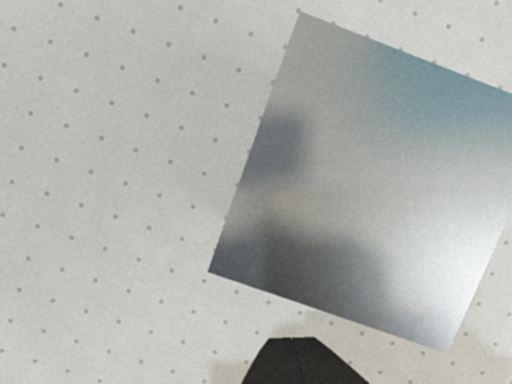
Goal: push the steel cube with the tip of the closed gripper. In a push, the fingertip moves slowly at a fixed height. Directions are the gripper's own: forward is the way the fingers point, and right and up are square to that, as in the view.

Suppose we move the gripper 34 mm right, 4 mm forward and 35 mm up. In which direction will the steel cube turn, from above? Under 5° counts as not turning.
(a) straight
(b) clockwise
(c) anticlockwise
c

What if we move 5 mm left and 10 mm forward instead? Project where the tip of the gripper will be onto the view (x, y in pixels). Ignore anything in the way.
(269, 339)

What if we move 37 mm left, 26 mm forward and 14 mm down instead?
(174, 347)
